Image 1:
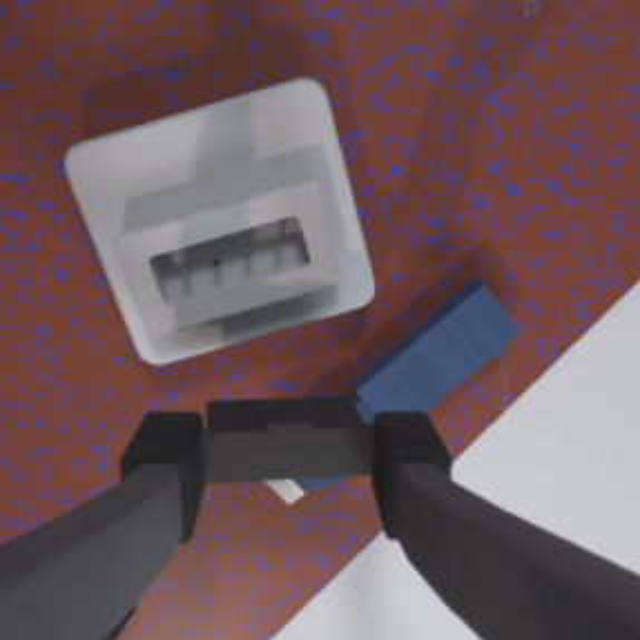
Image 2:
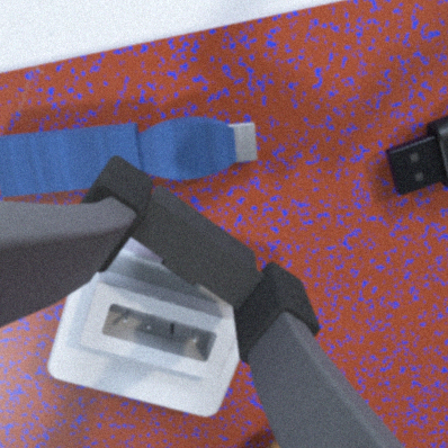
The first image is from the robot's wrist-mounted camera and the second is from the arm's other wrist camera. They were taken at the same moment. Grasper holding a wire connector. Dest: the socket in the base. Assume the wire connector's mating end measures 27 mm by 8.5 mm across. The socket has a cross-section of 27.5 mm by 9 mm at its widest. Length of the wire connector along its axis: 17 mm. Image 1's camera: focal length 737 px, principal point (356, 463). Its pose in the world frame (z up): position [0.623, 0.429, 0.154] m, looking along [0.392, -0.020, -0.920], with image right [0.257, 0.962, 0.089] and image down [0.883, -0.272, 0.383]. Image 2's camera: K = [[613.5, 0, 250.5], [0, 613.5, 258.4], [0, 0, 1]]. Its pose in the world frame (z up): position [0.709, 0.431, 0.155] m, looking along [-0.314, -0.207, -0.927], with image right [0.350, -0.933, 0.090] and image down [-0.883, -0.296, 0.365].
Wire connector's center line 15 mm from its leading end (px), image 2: (194, 251)
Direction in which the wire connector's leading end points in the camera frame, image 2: [-0.03, -0.28, 0.96]
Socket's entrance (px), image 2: (160, 333)
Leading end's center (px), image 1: (280, 419)
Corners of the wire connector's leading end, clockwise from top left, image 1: (205, 400), (351, 395), (350, 437), (208, 443)
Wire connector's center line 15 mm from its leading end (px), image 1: (288, 450)

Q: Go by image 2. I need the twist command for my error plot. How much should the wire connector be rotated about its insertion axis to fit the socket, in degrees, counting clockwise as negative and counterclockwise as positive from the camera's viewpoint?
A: 17°
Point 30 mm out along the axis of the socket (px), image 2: (153, 404)
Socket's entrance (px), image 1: (230, 261)
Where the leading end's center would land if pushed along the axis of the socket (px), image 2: (197, 227)
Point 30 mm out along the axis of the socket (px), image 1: (215, 289)
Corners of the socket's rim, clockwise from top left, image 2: (111, 302), (218, 333), (206, 363), (100, 334)

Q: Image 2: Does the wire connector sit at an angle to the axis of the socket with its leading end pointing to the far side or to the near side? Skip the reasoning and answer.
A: Far side

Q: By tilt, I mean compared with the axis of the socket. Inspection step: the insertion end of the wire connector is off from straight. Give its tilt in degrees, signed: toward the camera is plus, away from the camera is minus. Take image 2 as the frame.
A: -5°

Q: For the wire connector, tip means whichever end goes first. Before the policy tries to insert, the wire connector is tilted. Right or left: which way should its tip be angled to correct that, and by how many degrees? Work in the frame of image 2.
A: Left, 4 degrees
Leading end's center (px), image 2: (197, 233)

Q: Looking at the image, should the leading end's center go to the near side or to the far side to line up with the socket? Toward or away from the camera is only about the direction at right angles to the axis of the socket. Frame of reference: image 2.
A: Far side

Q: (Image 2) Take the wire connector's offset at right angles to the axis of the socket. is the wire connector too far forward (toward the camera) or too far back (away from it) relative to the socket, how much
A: too far forward, 28.3 mm
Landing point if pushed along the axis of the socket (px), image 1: (280, 412)
